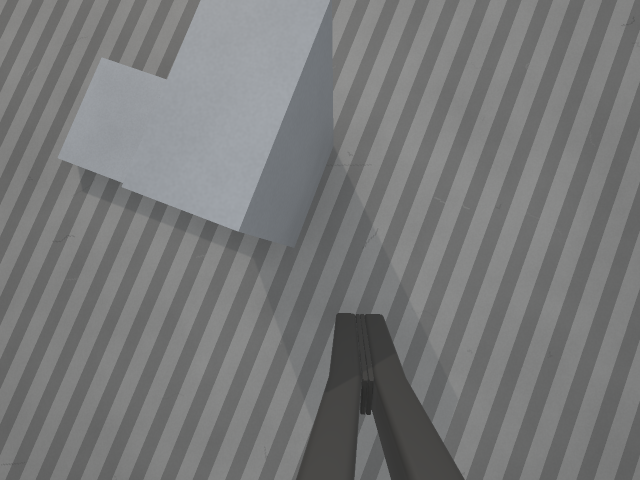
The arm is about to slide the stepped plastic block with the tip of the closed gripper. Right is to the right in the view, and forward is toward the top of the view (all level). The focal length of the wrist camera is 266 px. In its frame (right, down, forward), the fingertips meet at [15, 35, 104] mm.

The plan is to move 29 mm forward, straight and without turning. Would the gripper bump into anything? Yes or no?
No
